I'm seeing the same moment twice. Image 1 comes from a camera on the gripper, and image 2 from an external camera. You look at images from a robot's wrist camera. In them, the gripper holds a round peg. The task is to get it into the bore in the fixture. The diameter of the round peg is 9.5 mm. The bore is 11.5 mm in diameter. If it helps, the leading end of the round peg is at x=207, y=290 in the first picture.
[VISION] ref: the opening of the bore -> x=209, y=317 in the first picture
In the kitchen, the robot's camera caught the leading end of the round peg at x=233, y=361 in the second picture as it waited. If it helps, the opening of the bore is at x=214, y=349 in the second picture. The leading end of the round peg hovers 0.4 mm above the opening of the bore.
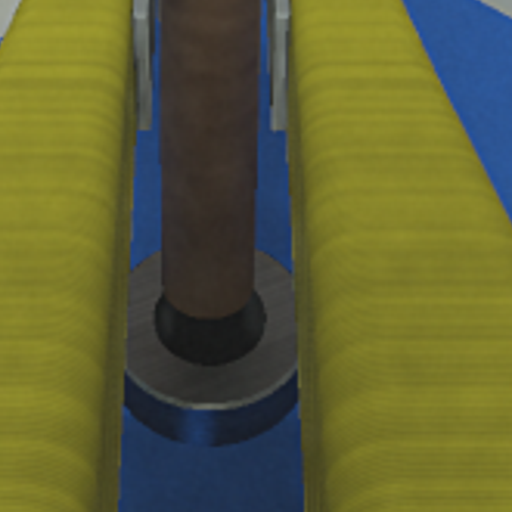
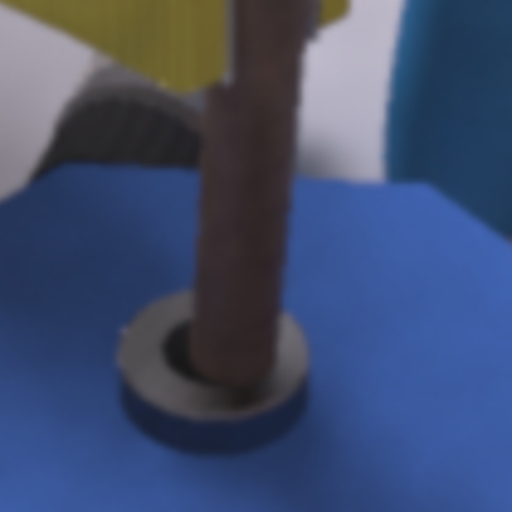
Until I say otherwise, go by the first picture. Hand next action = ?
Swing the round peg's top 4 degrees toward the viewer, pivoting on its leading end. Move the round peg 0.30 cm toward the viewer. Then push it straight in.
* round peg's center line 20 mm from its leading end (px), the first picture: x=209, y=142
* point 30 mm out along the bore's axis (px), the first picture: x=209, y=102
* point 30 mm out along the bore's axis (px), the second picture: x=217, y=128
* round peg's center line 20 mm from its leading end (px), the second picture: x=243, y=224
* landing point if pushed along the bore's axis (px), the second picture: x=233, y=363
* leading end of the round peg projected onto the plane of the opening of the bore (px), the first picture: x=207, y=293
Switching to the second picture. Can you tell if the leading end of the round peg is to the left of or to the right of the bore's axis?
right
